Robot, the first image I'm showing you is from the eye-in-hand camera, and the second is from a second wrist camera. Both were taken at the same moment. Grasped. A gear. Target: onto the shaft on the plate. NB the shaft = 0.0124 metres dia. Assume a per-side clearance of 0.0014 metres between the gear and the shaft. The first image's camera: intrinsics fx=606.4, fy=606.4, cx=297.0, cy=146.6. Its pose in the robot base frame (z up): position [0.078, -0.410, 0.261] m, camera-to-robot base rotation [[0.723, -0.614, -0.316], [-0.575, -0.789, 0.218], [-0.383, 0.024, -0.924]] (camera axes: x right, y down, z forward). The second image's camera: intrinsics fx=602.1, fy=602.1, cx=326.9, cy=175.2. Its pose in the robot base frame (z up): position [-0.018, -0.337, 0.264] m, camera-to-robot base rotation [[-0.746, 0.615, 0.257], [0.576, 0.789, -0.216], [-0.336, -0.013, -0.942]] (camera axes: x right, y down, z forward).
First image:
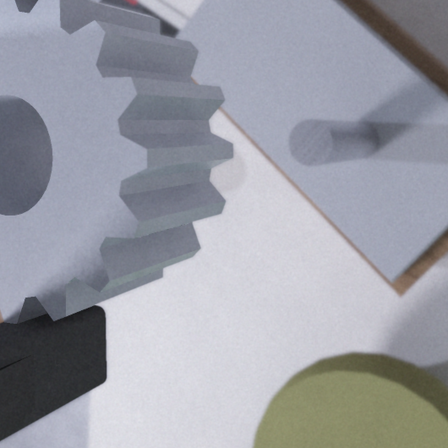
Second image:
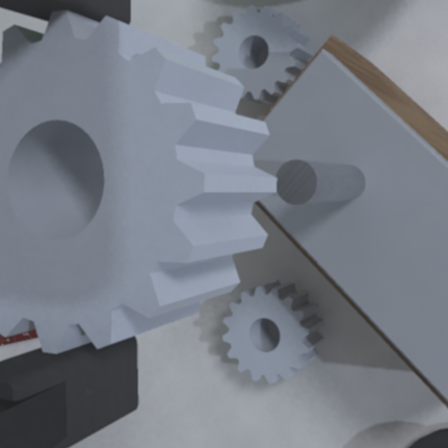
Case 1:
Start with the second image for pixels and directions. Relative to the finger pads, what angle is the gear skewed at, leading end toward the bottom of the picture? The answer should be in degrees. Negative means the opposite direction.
2
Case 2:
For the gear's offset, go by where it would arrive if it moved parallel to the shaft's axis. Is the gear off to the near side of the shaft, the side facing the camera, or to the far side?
near
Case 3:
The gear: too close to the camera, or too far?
Too close
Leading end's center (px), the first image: [112, 149]
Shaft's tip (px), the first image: [310, 142]
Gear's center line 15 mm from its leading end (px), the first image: [37, 153]
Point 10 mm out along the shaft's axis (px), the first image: [295, 143]
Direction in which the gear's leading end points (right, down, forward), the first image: [0.39, -0.04, 0.92]
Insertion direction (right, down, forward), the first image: [0.38, -0.02, 0.92]
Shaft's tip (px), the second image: [295, 182]
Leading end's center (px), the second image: [151, 182]
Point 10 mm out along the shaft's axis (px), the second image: [280, 182]
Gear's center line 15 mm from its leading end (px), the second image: [82, 181]
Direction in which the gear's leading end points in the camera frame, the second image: [0.33, 0.03, 0.94]
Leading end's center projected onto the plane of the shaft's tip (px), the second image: [313, 183]
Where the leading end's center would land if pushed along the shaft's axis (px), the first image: [291, 141]
